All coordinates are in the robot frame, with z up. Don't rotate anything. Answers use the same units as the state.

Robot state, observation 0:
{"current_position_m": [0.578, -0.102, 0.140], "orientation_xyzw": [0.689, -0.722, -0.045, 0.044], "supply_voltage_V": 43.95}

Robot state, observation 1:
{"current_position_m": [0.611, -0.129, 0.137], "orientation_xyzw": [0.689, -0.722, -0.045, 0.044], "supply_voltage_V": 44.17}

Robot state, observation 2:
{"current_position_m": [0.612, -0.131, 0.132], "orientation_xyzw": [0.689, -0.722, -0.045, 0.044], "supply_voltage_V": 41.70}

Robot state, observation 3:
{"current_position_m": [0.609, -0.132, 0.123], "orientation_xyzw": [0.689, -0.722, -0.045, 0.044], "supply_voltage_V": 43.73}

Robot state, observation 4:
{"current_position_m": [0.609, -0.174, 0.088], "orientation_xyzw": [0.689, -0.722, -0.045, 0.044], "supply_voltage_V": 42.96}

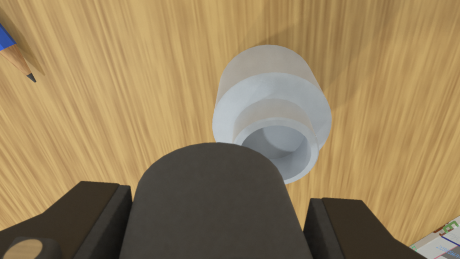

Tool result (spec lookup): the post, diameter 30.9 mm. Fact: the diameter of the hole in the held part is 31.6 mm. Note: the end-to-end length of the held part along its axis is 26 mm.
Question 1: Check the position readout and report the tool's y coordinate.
-0.174
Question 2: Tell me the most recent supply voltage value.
42.96 V
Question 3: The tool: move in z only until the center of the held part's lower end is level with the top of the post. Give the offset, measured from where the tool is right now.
[0.000, 0.000, -0.030]
